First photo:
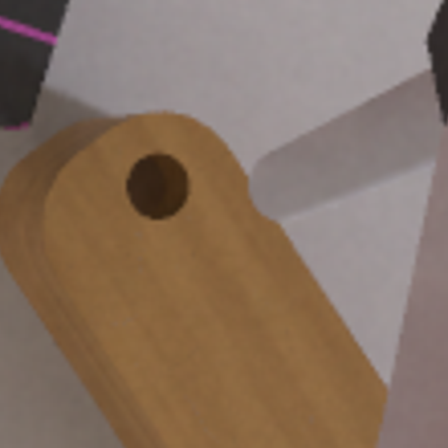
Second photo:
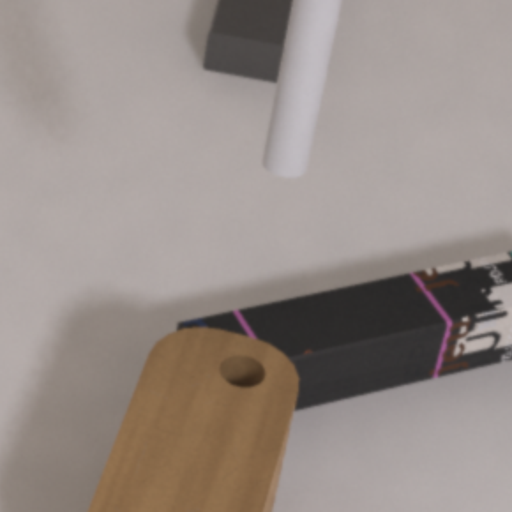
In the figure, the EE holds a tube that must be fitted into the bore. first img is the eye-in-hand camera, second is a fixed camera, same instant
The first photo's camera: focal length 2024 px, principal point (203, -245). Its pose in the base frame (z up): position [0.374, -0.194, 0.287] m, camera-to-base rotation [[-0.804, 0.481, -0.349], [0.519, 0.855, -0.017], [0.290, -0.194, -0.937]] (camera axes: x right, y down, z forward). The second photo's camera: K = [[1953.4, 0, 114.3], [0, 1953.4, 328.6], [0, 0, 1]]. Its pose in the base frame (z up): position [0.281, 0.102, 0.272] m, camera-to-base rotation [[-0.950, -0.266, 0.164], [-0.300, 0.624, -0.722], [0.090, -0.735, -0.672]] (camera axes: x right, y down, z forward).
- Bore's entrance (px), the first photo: (158, 186)
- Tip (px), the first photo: (282, 186)
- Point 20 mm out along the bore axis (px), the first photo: (203, 187)
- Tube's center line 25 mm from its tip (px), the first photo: (346, 157)
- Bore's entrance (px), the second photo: (242, 371)
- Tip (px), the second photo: (284, 165)
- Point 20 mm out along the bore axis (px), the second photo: (257, 288)
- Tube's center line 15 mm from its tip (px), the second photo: (300, 84)
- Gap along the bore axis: 47 mm
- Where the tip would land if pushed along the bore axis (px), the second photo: (245, 372)
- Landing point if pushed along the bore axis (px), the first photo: (162, 184)

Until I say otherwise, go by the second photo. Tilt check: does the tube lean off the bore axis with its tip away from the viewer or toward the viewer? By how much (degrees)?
8 degrees toward

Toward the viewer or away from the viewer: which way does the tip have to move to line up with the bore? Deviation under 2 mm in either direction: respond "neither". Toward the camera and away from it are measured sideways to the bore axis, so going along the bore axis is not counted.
neither
